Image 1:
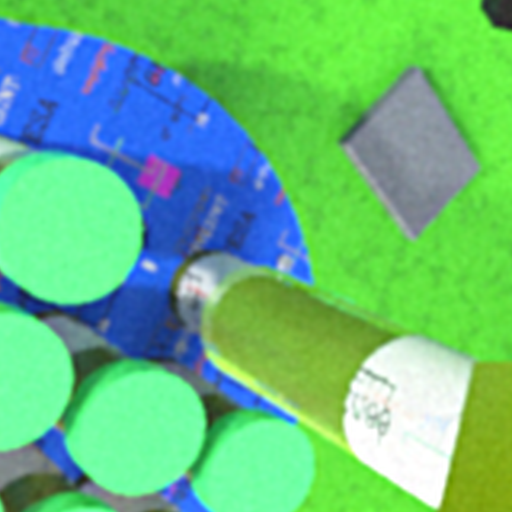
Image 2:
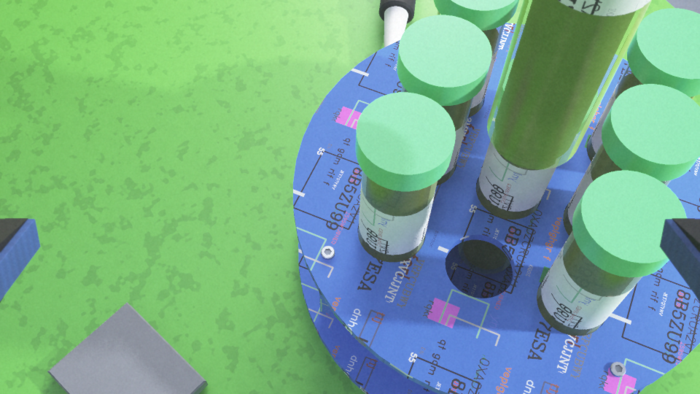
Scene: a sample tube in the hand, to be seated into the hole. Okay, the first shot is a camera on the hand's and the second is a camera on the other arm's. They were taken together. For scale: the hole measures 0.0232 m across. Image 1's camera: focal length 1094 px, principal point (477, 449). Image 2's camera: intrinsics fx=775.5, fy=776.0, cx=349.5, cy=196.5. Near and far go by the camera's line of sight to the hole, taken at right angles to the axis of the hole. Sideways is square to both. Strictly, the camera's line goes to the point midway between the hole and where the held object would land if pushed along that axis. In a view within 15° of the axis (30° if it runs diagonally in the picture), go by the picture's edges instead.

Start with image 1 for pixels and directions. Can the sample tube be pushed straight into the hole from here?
Yes. It's lined up and straight, so guide it straight in.
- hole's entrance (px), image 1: (104, 241)
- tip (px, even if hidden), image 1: (252, 321)
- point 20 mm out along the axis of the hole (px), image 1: (135, 258)
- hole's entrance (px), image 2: (480, 265)
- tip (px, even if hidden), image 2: (532, 132)
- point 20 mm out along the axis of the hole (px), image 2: (490, 238)
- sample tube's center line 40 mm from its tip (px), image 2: (577, 19)
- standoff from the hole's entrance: 78 mm
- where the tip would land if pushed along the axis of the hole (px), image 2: (480, 265)
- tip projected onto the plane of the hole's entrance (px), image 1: (104, 241)
